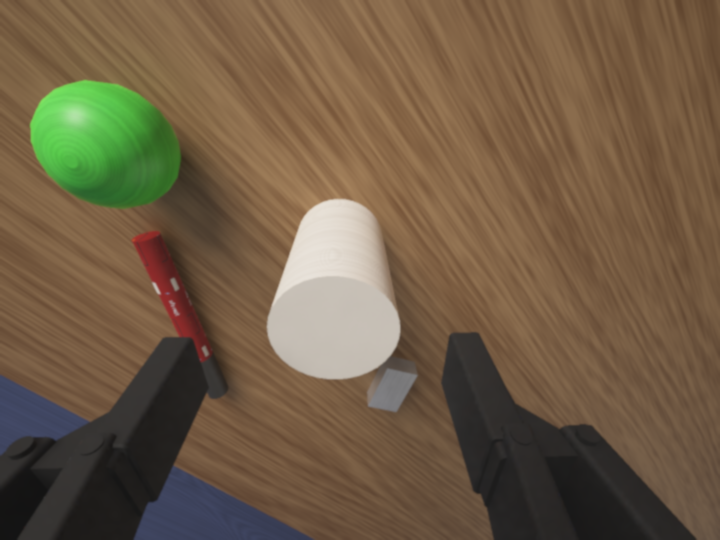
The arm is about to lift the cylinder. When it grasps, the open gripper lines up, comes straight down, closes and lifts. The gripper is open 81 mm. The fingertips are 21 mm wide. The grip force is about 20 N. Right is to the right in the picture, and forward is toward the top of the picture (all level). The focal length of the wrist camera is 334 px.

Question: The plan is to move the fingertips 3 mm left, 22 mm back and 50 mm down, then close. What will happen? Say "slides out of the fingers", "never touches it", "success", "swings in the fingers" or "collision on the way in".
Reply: success

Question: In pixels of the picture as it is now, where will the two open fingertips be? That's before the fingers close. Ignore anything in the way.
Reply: (246, 321) and (409, 318)

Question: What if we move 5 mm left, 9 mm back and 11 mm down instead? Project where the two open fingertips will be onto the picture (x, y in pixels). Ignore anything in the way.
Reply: (206, 360) and (422, 356)

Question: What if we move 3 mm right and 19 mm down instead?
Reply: (228, 326) and (439, 323)
